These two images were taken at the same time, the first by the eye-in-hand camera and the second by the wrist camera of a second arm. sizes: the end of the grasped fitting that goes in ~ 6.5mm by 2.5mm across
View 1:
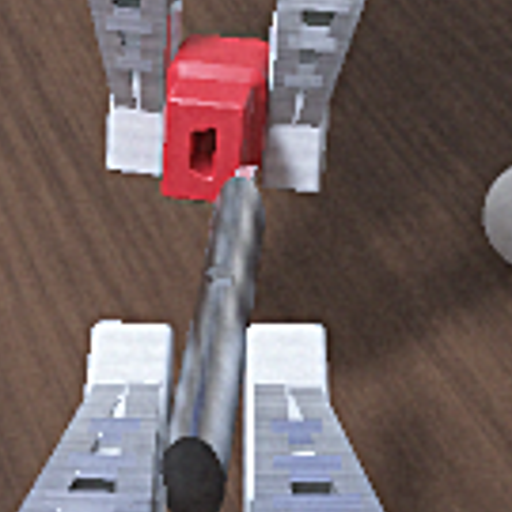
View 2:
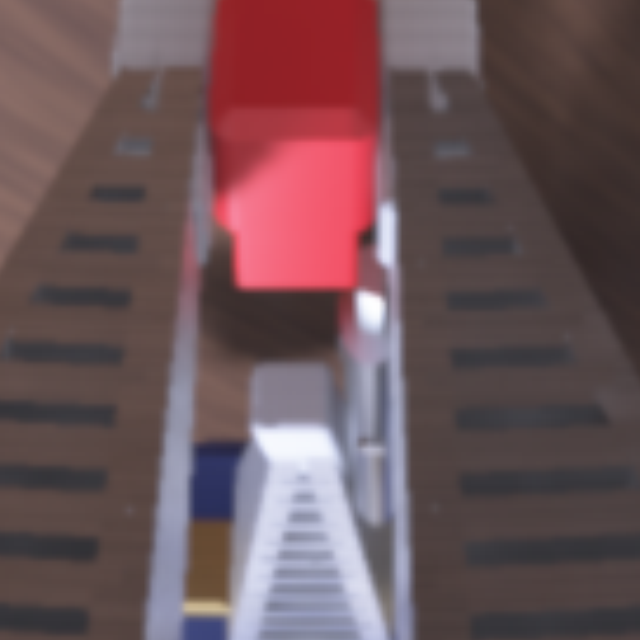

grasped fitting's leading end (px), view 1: [245, 185]
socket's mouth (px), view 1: [202, 153]
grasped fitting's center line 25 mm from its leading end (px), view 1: [224, 306]
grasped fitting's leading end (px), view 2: [371, 270]
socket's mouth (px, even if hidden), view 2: [298, 226]
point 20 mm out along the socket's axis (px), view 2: [300, 349]
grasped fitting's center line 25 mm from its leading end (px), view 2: [375, 378]
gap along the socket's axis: 7.6 mm
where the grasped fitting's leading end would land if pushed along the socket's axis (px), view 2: [372, 221]
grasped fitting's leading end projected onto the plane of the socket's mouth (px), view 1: [252, 161]

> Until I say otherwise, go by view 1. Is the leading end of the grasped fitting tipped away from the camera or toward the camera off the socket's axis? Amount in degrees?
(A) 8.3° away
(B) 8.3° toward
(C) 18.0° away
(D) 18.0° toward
B

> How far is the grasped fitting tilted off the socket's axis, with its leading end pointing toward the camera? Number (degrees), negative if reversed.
8.3

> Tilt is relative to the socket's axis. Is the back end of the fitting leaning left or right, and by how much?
Right, 3.9°

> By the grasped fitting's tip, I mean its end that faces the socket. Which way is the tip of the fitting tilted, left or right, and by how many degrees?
Left, 3.9 degrees

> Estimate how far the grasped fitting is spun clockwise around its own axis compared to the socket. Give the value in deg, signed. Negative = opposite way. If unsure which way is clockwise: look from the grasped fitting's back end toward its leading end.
-2.8
